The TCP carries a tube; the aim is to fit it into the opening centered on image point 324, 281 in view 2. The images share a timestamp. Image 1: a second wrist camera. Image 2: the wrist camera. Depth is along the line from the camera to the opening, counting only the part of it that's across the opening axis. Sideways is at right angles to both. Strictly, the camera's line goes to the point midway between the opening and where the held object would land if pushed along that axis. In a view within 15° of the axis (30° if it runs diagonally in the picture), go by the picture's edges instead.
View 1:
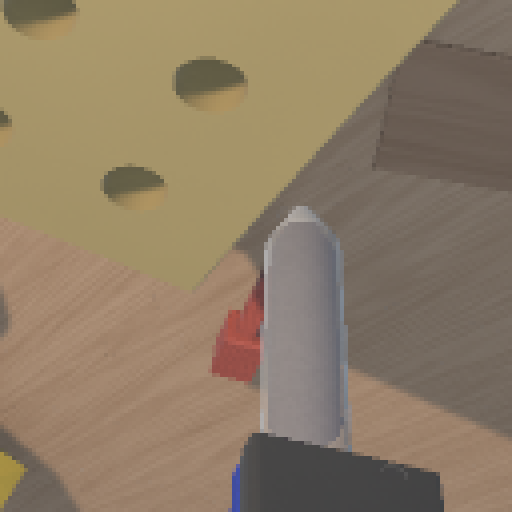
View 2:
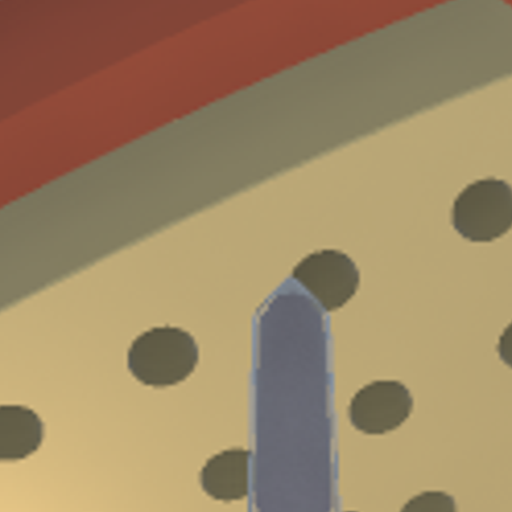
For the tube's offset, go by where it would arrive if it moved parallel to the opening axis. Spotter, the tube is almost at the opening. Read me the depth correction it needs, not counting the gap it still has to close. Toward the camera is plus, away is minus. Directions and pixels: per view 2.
-14.7 mm
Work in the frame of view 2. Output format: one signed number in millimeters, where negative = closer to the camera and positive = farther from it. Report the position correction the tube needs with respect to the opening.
14.7
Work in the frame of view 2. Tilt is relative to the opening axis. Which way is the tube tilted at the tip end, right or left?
Right
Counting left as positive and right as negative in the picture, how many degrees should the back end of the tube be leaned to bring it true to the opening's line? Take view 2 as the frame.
-14°
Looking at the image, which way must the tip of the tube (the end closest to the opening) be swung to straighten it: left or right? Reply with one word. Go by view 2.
left
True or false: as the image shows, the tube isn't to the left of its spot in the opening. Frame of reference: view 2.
False
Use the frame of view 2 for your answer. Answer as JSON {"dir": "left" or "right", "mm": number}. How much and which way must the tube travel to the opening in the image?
{"dir": "right", "mm": 4.2}
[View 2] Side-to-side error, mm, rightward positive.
-4.2 mm
